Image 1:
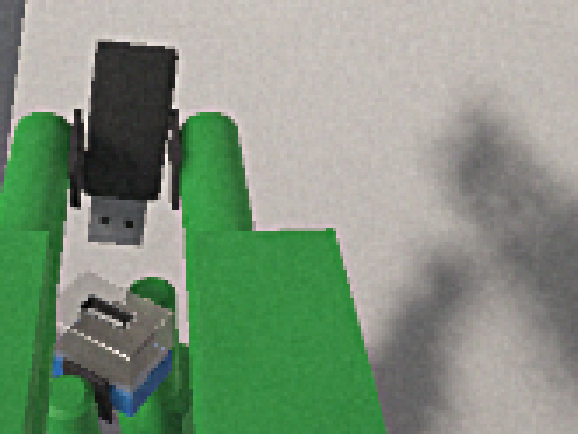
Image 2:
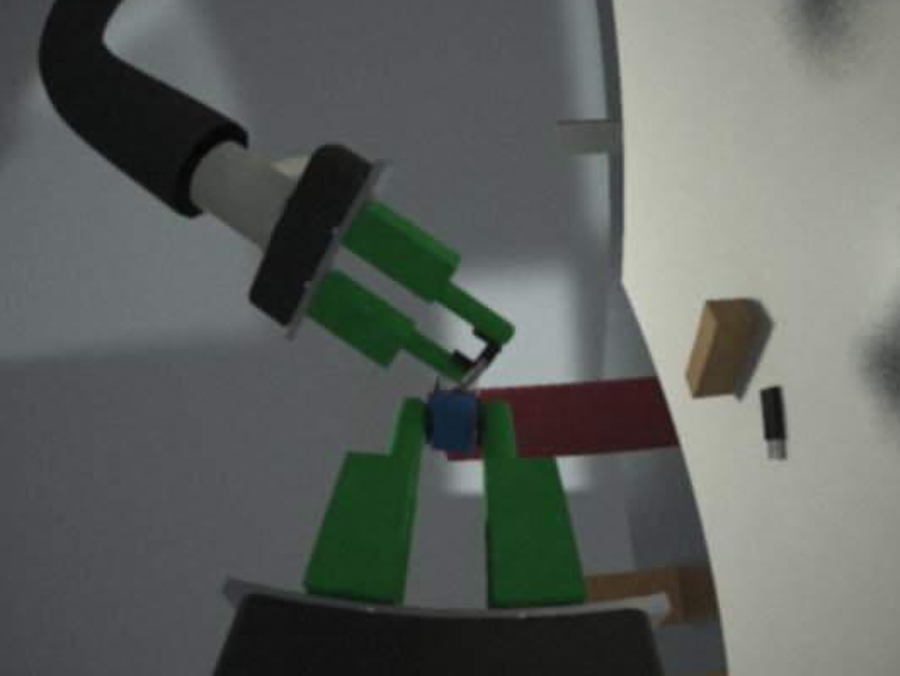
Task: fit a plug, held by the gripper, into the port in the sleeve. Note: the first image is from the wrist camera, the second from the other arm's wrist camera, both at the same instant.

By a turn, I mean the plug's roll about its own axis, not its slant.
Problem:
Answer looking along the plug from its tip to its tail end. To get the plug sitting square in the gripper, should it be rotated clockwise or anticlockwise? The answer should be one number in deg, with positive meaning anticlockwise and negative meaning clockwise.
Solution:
1
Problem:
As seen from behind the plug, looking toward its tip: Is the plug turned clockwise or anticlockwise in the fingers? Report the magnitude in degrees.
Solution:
anticlockwise, 1°
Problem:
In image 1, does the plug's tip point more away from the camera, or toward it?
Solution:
away
